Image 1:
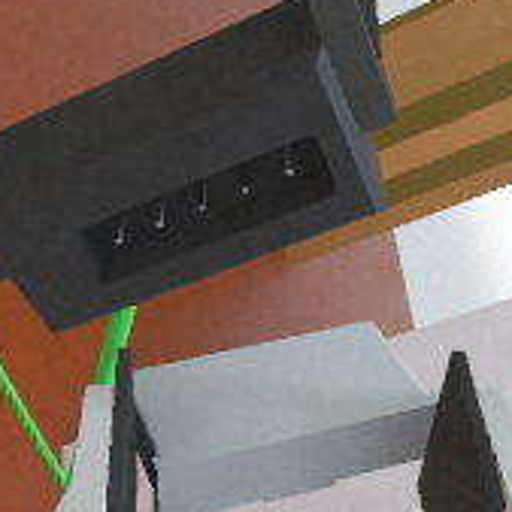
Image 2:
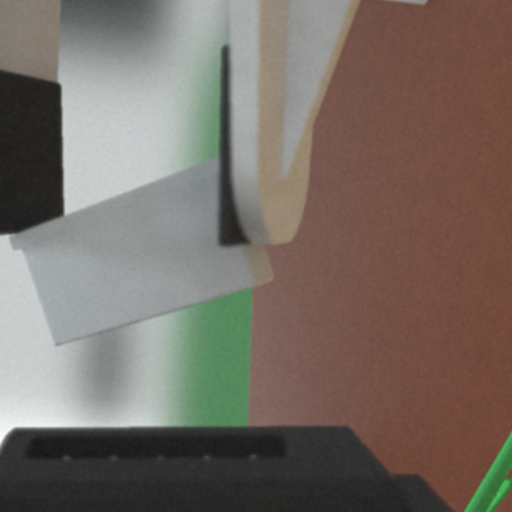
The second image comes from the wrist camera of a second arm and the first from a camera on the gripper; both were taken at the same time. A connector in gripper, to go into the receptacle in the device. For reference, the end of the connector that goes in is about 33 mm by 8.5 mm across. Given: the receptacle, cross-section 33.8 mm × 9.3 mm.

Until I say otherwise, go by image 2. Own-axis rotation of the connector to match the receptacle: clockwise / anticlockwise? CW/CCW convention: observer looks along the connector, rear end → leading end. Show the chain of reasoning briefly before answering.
Across its leading end, its midline runs from (67, 341) to (267, 282)
Matched to the receptacle, that would run from (49, 349) to (271, 278)
So it's rolled about 26° clockwise
Answer: Anticlockwise
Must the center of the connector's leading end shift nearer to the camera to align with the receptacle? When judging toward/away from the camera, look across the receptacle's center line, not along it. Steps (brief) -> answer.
Image 2: leading end at (160, 314), receptacle at (160, 446)
Image 1: leading end at (249, 370), receptacle at (201, 214)
Let g be the gap along the axis, d the offset away from image 2's camera, and s the offset to the right in image 2
s ≈ 0.0 mm
In image 2 it looks 18.7 mm out along the axis: 0.95 g + 0.31 d = 18.7
In image 1 it looks 19.1 mm out along the axis: 0.57 g + 0.75 d + 0.33 s = 19.1
Solving: g = 15.1 mm, d = 14.0 mm
Answer: Yes
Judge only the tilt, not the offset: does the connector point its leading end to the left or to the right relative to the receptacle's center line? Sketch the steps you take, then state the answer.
Leading end at (160, 314)
10 mm back along its center line: (138, 246)
If it were straight, that would be at (160, 242)
The difference has a component of 22.2 px to the left
At about 7.18 px/mm, that's 22.2 / 7.18 = 3.1 mm
Its rear end leans asin(3.1 / 10) = 18° that way, so its leading end points to the right
Answer: Right
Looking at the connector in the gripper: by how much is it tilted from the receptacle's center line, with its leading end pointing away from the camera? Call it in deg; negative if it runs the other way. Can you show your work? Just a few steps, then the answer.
If it were straight, the connector would be seen about 81° from end-on
It's seen about 88° from end-on
Its rear end leans 88 - 81 = 7° further from the camera, so its leading end points nearer to the camera
Answer: -7
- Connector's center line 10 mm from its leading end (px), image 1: (279, 422)
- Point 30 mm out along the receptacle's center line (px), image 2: (161, 209)
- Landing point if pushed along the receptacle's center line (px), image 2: (160, 416)
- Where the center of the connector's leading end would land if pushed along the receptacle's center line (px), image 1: (245, 294)
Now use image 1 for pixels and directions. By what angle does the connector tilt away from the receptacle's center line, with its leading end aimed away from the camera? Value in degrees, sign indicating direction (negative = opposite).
1
